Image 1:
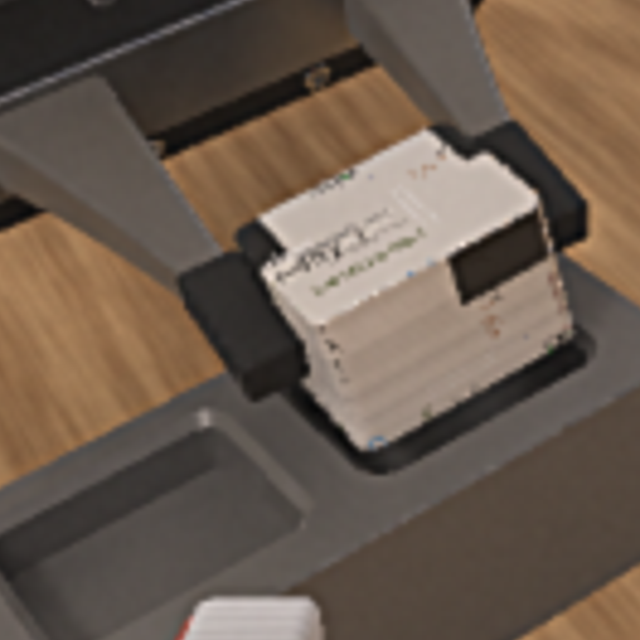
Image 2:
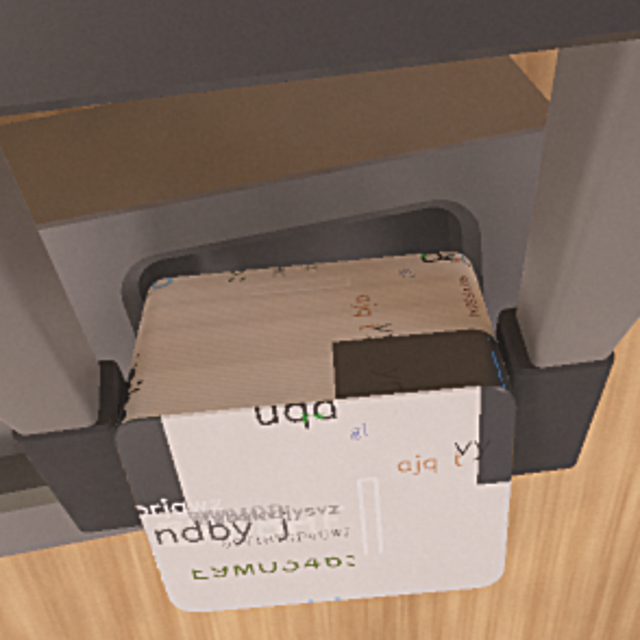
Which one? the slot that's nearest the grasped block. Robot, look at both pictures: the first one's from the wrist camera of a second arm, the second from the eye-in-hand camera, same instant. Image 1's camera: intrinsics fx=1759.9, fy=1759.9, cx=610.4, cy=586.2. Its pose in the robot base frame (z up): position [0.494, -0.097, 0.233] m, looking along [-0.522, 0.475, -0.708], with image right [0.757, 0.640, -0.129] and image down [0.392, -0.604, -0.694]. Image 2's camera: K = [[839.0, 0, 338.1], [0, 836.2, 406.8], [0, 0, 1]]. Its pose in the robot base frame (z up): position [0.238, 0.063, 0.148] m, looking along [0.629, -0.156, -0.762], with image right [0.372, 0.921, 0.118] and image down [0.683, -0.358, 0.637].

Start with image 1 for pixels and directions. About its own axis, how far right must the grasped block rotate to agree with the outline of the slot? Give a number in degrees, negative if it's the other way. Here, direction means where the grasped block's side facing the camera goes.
4
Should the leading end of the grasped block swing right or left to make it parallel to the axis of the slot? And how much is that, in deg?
4 degrees left
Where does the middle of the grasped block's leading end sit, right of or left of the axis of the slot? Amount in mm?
0 mm
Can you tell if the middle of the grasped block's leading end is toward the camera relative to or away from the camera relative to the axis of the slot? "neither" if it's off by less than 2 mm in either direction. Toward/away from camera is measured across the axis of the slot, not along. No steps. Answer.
neither
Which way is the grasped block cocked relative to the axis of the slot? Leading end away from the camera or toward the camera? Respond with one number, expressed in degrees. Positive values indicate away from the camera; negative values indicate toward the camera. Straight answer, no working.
2
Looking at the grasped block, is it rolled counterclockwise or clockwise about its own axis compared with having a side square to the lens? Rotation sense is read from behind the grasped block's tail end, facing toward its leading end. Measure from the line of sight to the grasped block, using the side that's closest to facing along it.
Counterclockwise
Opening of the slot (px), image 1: (433, 363)
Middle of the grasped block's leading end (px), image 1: (428, 346)
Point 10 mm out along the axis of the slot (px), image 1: (421, 315)
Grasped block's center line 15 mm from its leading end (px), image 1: (403, 275)
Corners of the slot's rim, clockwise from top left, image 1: (275, 376), (483, 266), (595, 351), (378, 473)
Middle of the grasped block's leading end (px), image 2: (319, 367)
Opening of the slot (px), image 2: (318, 349)
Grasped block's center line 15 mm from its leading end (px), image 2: (323, 443)
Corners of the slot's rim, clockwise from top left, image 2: (128, 274), (463, 208), (475, 411), (198, 465)
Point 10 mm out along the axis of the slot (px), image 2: (326, 394)
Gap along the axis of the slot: 4 mm
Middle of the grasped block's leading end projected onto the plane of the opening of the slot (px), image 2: (316, 350)
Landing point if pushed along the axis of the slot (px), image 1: (433, 364)
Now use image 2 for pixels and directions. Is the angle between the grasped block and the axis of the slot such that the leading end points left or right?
Right
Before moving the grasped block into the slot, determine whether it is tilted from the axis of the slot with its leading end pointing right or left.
Right
